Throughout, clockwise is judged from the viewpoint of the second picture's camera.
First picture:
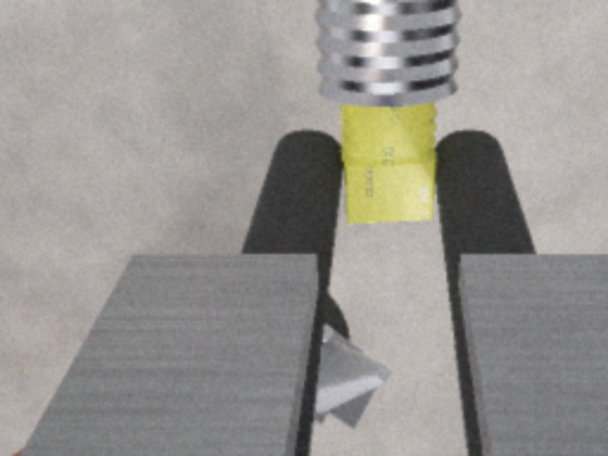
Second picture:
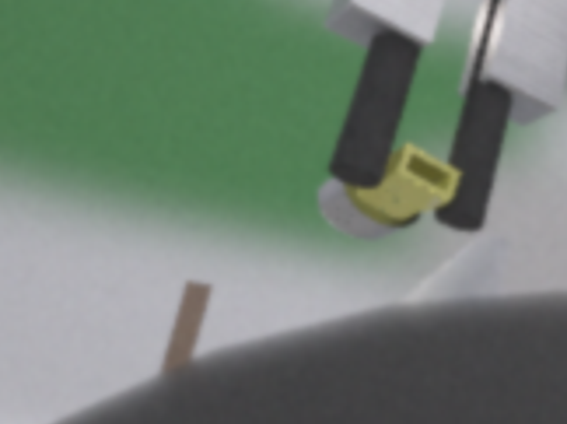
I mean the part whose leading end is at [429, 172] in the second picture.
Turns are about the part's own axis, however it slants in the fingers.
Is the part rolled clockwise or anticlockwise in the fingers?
Clockwise
